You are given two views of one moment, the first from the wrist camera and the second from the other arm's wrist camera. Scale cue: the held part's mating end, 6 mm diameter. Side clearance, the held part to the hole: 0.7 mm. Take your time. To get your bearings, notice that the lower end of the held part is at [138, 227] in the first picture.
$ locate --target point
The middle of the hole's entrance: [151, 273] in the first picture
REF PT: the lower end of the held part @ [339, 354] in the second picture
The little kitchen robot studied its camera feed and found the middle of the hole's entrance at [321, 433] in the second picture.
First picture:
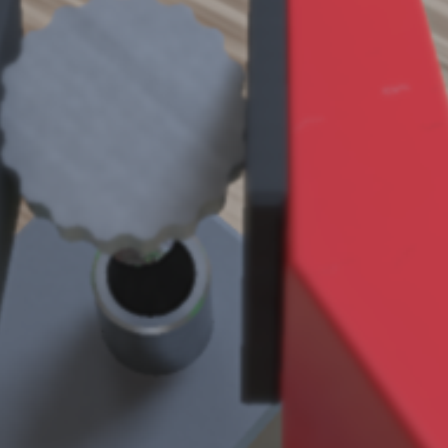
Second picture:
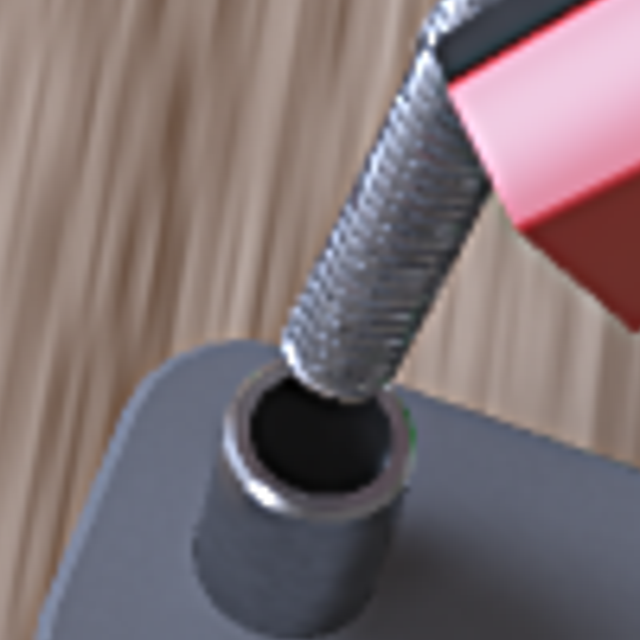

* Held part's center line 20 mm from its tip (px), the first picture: [132, 179]
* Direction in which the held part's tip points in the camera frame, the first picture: [-0.03, 0.24, 0.97]
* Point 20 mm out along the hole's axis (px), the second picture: [381, 219]
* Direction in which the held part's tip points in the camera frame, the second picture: [-0.17, 0.59, 0.79]
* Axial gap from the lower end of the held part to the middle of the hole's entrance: 9.1 mm
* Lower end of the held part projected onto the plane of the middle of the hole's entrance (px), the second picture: [312, 447]
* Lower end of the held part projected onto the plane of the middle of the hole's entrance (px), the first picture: [143, 265]
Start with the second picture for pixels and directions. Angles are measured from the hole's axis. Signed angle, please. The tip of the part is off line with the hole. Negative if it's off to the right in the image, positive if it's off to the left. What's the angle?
7°
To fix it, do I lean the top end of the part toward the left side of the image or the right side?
Left side
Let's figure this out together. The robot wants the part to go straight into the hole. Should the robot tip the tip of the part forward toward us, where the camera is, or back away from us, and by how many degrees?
Back away from us, 7 degrees.
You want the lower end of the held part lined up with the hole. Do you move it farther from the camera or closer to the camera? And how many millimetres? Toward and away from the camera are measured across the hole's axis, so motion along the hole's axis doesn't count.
0.9 mm farther
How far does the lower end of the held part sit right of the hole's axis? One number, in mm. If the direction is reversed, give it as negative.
-0.2
